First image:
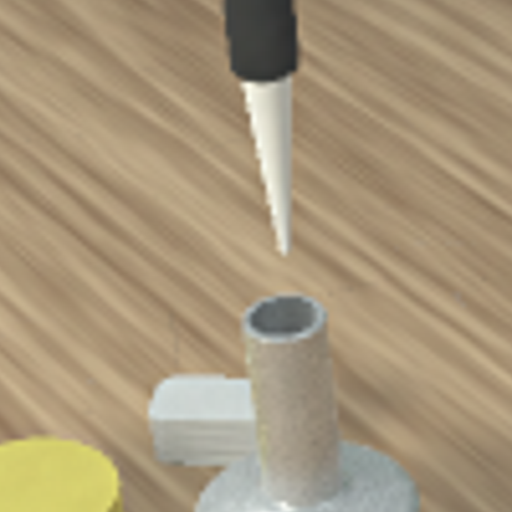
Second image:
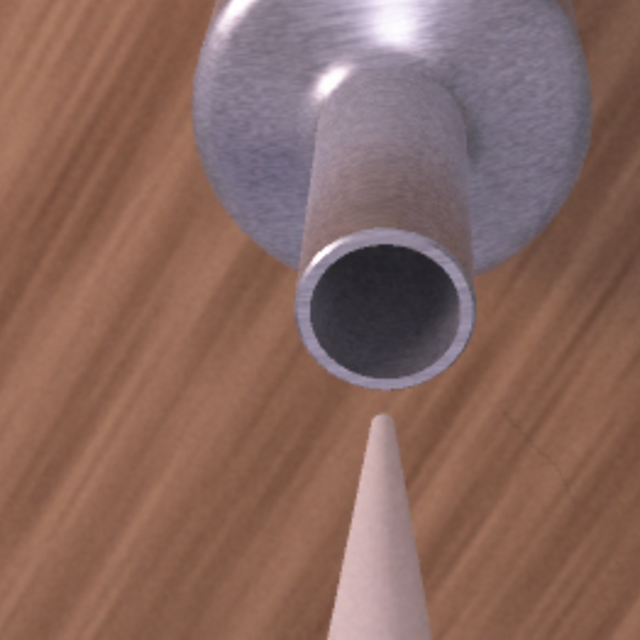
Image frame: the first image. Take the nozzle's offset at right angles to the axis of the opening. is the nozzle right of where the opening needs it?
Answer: yes

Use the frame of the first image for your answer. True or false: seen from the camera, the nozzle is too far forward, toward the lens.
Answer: True
